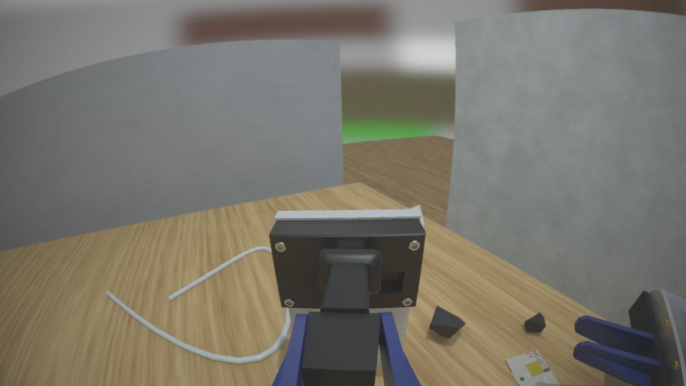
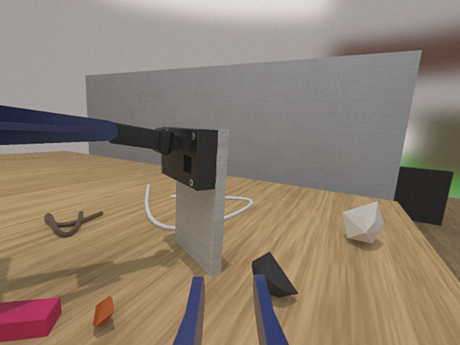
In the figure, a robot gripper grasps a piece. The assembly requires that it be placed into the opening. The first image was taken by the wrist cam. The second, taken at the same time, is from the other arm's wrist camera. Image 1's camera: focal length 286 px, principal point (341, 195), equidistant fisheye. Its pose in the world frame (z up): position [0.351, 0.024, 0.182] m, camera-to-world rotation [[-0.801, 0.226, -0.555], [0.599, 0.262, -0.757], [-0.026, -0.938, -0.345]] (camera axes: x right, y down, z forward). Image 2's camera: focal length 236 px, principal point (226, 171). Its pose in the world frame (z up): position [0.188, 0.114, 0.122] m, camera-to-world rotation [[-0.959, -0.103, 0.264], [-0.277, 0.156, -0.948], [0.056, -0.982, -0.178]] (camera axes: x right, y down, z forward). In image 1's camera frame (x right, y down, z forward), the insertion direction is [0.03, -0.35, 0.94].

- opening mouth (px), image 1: (389, 283)
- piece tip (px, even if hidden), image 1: (351, 260)
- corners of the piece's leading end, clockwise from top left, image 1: (338, 249), (363, 249), (363, 271), (338, 271)
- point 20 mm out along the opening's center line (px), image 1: (394, 310)
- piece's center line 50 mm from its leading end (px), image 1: (344, 328)
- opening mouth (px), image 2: (187, 164)
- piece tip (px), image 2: (176, 143)
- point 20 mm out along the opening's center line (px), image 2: (162, 165)
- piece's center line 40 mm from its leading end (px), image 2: (125, 134)
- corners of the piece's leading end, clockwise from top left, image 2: (174, 135), (179, 136), (177, 150), (172, 149)
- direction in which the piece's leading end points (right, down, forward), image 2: [0.82, 0.08, 0.57]
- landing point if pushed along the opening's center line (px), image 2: (177, 143)
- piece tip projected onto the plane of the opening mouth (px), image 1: (351, 259)
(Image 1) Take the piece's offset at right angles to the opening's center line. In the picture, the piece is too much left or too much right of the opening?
Too much left
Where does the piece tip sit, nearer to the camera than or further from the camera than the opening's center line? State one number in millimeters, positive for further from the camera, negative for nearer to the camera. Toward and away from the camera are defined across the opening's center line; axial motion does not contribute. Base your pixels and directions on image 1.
-17.2
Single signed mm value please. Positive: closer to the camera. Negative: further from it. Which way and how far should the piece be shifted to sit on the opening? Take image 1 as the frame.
-17.2
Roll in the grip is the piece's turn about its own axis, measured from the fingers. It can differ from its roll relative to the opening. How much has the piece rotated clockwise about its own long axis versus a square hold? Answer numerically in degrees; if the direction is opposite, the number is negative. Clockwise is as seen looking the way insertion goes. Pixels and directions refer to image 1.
+0.3
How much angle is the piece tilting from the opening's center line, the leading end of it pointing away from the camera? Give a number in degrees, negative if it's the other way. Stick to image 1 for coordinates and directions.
+8.0
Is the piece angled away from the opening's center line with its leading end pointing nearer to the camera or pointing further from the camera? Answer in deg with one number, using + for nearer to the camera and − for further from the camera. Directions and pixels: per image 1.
-8.0
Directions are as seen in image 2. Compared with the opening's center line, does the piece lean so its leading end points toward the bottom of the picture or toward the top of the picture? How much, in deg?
down, 8.0°
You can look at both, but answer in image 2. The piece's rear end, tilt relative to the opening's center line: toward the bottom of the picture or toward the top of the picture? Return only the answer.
up
